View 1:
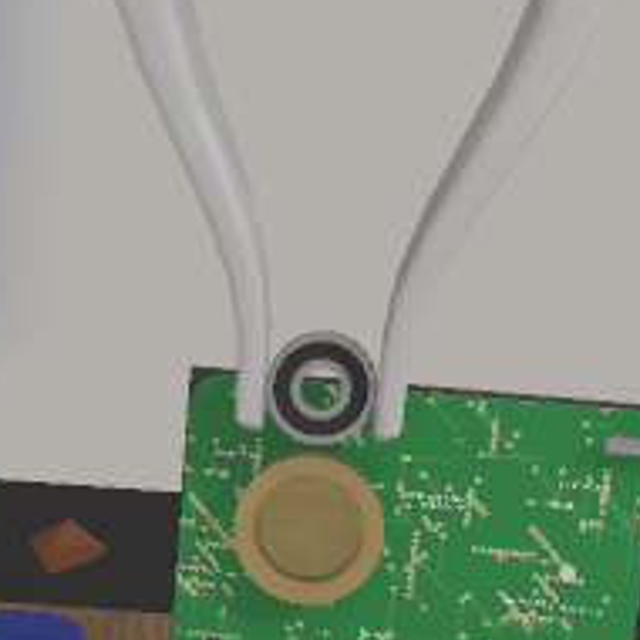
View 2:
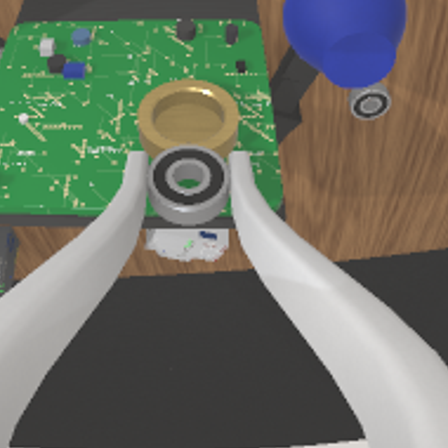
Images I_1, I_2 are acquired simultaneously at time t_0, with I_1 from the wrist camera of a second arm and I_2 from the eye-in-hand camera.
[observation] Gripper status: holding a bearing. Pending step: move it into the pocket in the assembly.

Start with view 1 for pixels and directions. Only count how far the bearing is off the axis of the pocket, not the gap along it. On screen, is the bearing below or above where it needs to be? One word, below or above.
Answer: above
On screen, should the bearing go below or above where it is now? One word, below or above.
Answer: below
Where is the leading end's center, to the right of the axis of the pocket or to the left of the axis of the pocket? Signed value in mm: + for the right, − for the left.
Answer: 1.9
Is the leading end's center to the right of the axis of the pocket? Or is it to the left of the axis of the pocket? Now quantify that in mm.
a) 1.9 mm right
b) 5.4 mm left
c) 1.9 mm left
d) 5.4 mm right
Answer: a
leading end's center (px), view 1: (321, 386)
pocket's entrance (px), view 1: (308, 531)
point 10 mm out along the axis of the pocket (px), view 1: (306, 541)
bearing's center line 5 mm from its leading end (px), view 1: (321, 388)
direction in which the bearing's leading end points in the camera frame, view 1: [0.14, -0.22, 0.97]
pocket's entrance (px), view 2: (188, 114)
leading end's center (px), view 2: (188, 191)
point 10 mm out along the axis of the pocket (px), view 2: (188, 88)
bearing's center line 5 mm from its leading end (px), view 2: (188, 178)
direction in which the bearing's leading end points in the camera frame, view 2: [0.00, 0.69, 0.73]
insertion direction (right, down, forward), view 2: [0.00, 0.69, 0.73]
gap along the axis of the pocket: 1.3 mm
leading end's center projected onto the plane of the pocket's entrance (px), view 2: (188, 194)
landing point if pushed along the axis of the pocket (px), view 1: (322, 385)
